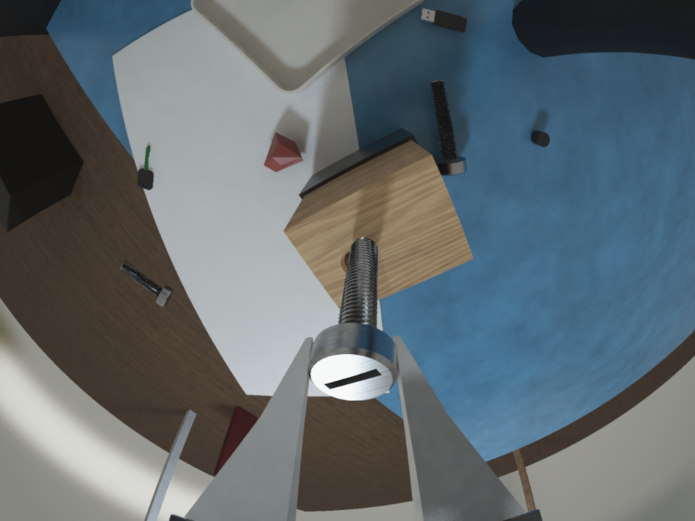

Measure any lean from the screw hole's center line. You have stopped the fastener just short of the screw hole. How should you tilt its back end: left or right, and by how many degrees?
Right, 3°

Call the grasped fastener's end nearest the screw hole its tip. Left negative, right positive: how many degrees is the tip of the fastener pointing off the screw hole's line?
3°

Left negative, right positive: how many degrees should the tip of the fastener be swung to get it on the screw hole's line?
-3°

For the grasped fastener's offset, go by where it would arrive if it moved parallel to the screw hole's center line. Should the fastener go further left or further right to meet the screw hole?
left

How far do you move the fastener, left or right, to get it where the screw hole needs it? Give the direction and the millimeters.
3.8 mm left

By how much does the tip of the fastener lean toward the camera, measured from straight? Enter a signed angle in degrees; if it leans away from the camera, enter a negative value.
2°

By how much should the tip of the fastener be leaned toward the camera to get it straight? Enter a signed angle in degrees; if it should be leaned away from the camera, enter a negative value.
-2°

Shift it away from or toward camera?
Away
